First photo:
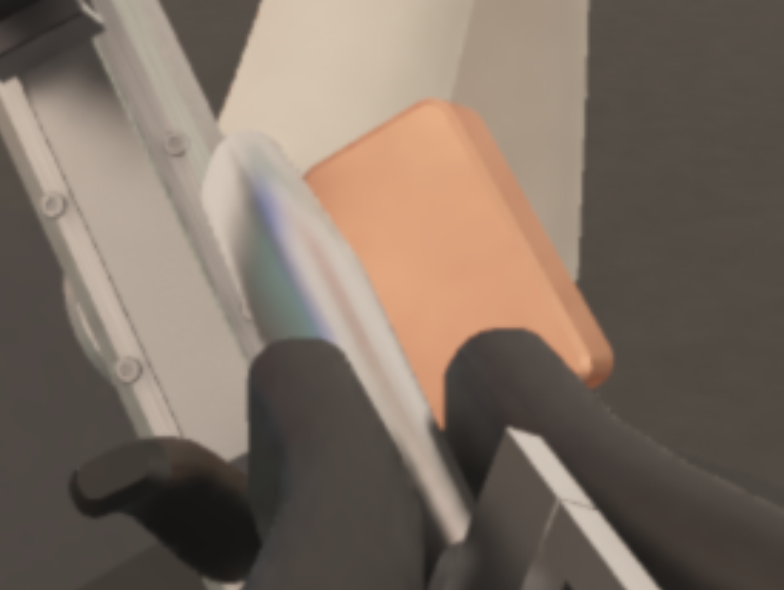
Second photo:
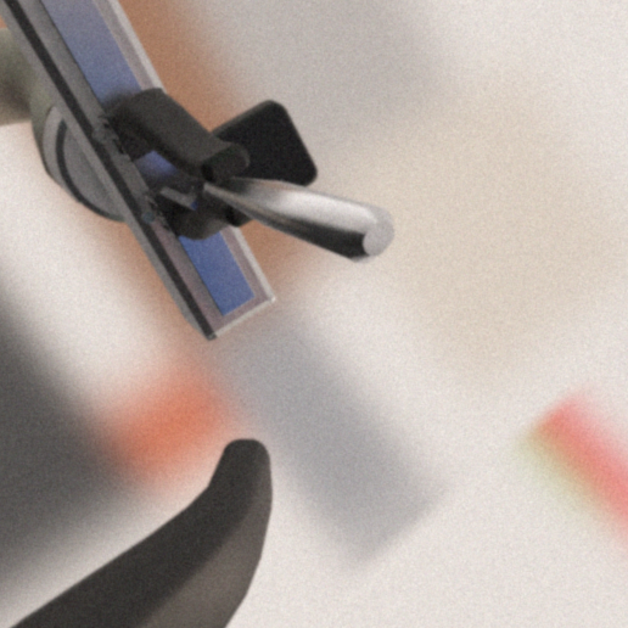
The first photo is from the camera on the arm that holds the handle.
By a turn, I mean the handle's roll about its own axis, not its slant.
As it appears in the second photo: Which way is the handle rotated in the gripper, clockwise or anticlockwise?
Anticlockwise
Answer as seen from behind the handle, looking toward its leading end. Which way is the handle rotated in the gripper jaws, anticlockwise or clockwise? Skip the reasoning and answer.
Clockwise
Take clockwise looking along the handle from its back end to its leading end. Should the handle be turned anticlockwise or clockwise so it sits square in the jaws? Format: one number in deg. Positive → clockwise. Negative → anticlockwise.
-20
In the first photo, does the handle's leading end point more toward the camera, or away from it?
Away
